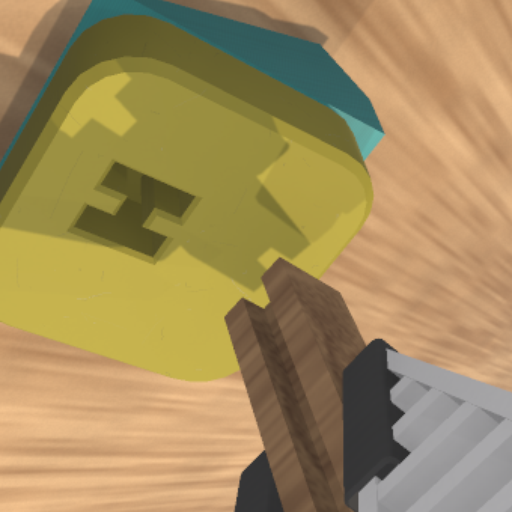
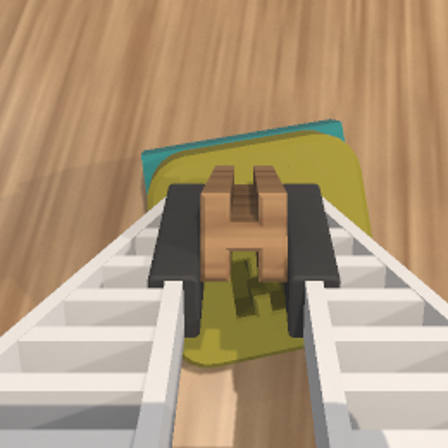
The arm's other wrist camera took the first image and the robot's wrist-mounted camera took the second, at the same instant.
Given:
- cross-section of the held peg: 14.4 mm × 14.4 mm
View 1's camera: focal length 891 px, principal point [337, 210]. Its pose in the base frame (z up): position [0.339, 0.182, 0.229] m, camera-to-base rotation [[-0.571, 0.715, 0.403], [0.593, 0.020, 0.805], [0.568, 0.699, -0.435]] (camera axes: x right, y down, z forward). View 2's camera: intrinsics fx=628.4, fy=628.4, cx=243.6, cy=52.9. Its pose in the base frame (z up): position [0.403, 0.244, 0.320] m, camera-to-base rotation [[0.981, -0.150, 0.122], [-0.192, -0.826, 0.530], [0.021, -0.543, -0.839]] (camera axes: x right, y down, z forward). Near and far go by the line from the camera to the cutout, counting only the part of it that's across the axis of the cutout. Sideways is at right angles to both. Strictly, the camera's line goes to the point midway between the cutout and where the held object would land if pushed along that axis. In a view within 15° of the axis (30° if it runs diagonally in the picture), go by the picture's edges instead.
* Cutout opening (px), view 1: [134, 214]
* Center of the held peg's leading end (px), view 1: [281, 301]
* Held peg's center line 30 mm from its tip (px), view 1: [332, 429]
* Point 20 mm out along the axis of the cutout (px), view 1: [136, 294]
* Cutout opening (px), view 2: [260, 286]
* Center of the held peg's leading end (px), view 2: [244, 193]
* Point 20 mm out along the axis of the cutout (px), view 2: [272, 314]
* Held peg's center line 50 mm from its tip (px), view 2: [244, 232]
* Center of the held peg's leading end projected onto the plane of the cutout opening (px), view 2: [239, 187]
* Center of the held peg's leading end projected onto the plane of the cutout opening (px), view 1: [274, 264]
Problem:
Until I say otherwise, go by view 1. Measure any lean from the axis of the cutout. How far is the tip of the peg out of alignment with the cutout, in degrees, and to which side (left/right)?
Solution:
6.4 degrees, left
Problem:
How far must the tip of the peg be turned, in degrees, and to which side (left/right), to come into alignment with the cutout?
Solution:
6.4 degrees, right
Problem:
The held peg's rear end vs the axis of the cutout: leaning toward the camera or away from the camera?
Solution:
Toward
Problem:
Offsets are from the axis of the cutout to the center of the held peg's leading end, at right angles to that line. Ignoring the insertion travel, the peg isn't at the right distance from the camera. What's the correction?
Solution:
Bring it closer to the camera.
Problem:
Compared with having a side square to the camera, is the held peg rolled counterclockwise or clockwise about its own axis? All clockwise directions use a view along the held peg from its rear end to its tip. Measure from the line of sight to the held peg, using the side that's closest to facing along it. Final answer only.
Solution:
Counterclockwise
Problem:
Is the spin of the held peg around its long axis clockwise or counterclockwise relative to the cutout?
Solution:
Clockwise
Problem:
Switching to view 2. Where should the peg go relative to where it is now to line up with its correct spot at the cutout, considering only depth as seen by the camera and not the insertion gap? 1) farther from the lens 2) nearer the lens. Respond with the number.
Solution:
1
